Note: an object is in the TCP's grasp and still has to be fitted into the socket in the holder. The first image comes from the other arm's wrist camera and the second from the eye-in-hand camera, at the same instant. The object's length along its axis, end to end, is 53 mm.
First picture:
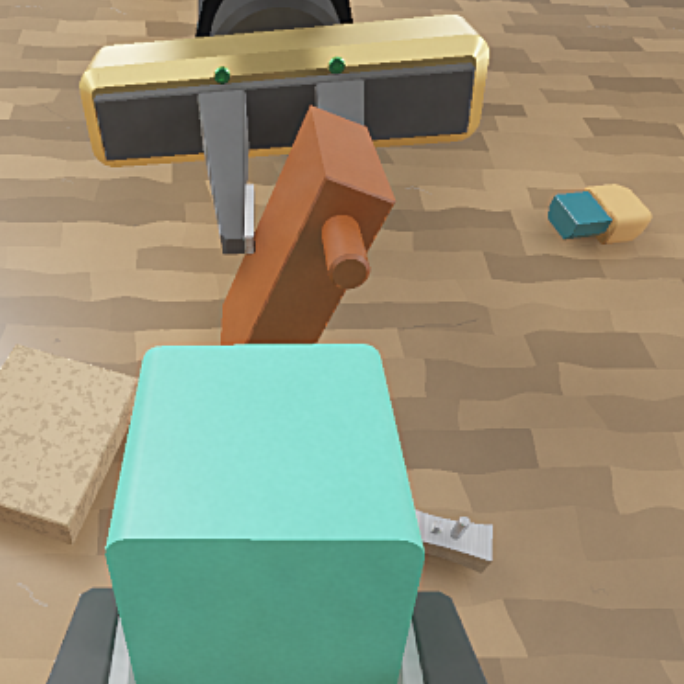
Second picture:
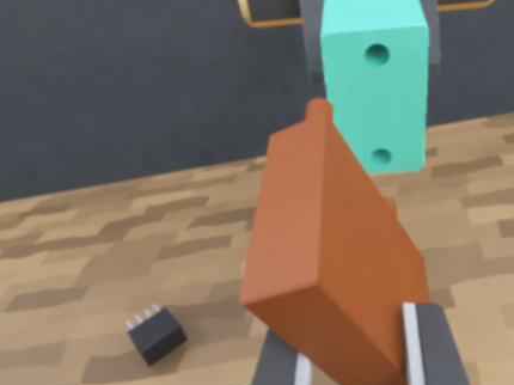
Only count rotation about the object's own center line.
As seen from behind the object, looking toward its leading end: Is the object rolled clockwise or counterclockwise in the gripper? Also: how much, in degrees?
25° counterclockwise
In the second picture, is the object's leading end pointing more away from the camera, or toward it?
away
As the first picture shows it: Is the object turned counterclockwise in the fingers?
no
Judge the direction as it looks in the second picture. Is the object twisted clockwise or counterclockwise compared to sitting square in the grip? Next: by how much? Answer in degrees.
25° counterclockwise
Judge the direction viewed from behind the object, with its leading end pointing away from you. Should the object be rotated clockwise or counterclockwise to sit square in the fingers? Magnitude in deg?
25° clockwise
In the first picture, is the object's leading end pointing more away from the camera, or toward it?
toward
